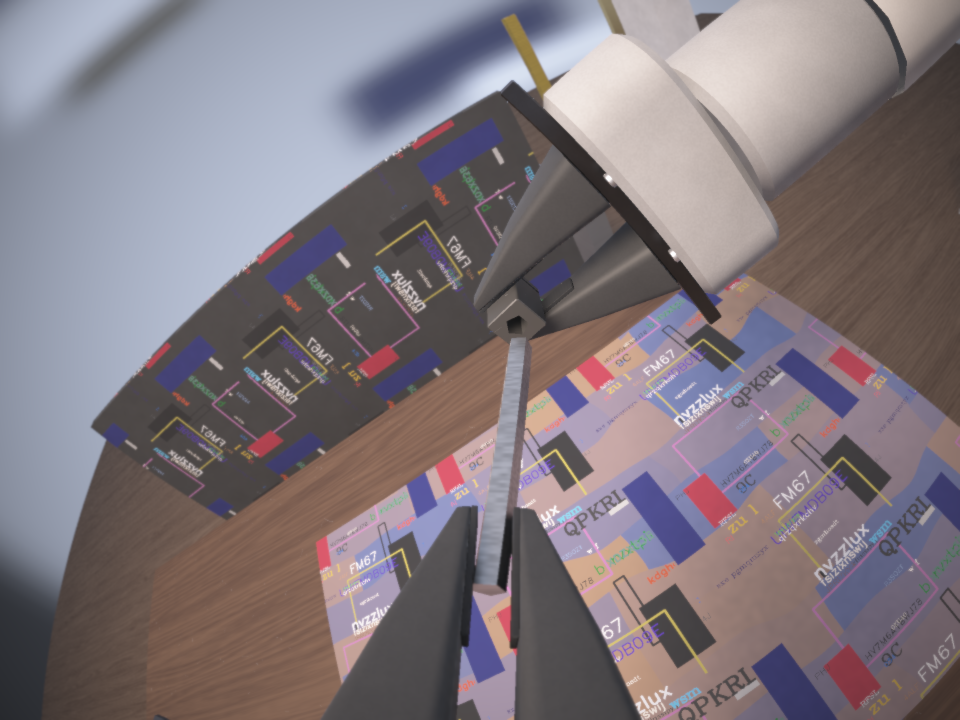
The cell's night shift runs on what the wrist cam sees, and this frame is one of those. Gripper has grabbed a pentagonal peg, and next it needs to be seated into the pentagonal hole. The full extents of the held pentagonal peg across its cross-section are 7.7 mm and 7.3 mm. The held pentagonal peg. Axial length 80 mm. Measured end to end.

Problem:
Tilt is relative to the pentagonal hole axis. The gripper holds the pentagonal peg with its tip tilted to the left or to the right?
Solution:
The tip is tilted to the right.
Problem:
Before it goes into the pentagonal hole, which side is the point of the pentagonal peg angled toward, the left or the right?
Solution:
It's angled toward the right.
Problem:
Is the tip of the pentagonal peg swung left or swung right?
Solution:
It's swung right.
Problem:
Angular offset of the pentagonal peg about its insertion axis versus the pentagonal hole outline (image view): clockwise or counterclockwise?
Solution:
clockwise
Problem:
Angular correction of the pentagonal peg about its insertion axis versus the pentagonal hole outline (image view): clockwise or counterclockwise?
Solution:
counterclockwise
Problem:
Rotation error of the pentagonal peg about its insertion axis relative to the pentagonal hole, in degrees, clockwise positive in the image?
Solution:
+20.1
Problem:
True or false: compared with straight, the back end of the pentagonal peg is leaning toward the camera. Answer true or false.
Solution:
false
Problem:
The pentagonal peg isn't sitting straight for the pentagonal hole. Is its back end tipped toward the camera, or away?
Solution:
Away
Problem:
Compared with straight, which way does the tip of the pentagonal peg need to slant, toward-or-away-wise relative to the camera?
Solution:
Away from the camera
